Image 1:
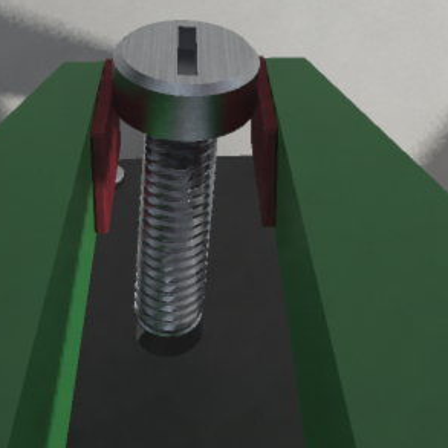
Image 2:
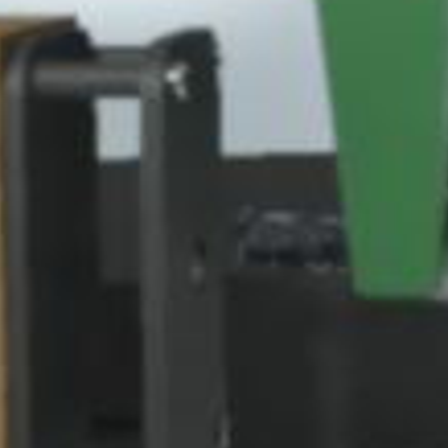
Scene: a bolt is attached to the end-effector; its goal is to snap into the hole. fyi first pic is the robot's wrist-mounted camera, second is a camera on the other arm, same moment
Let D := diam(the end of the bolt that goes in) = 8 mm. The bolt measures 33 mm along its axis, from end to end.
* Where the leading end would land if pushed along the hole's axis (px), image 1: (169, 356)
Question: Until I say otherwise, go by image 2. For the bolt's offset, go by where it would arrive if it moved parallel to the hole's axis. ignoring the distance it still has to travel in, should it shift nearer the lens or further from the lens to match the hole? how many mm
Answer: further from the lens, 0.8 mm
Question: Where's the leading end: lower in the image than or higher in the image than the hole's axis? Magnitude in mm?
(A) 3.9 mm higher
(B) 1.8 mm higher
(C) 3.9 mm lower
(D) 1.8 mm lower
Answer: A
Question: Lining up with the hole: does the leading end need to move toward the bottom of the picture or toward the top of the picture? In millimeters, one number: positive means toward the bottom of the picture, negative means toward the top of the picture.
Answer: 3.9
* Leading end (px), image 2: (242, 238)
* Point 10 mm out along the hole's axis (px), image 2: (267, 267)
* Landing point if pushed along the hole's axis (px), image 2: (199, 237)
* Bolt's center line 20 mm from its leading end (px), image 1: (179, 159)
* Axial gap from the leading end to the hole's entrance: 6.4 mm
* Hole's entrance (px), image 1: (169, 327)
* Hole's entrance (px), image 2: (199, 265)
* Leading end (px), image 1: (168, 311)
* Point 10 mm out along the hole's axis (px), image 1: (168, 258)
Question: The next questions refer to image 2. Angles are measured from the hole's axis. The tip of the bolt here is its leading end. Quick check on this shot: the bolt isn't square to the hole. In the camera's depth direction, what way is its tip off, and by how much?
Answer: Away from the camera, 4°
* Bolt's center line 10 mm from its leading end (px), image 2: (310, 241)
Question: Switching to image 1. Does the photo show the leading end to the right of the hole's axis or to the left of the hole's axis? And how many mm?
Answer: 0.1 mm left
